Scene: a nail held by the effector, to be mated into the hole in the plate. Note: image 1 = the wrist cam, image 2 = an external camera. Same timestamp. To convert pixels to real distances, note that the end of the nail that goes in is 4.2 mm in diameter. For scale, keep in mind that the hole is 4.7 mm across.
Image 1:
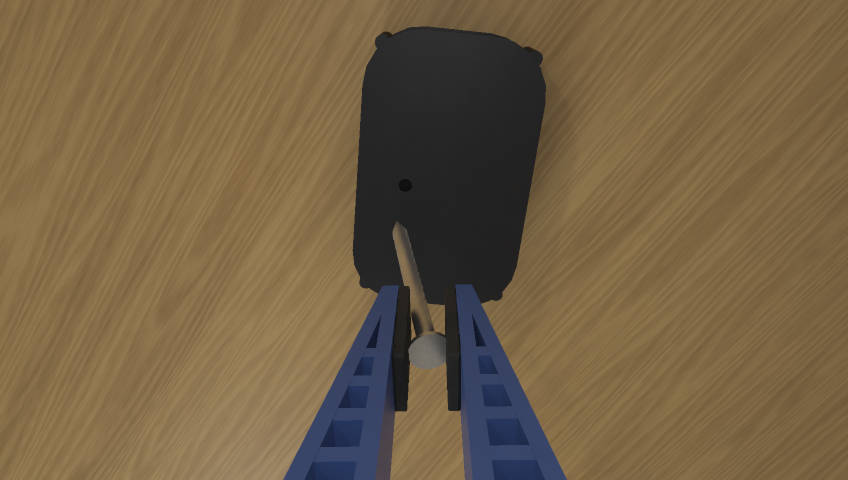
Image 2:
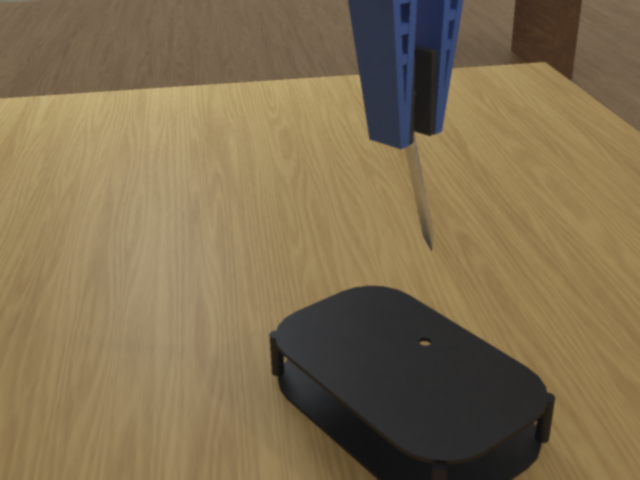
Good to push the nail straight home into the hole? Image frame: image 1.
No. Tilt the nail's tail end 11° left and 6° to the near side, pivoting on its leading end. Move the nail 0.9 mm right. Then push it straight in.
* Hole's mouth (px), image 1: [405, 185]
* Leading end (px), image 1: [397, 222]
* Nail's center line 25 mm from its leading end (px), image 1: [408, 268]
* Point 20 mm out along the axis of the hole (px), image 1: [402, 203]
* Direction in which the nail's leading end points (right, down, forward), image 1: [-0.16, -0.49, 0.86]
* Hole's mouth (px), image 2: [424, 341]
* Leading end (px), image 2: [431, 250]
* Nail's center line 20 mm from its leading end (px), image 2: [421, 199]
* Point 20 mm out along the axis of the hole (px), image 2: [427, 295]
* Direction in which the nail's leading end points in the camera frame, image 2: [0.24, 0.84, 0.49]
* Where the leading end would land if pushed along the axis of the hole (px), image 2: [427, 340]
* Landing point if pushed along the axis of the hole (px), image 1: [402, 184]
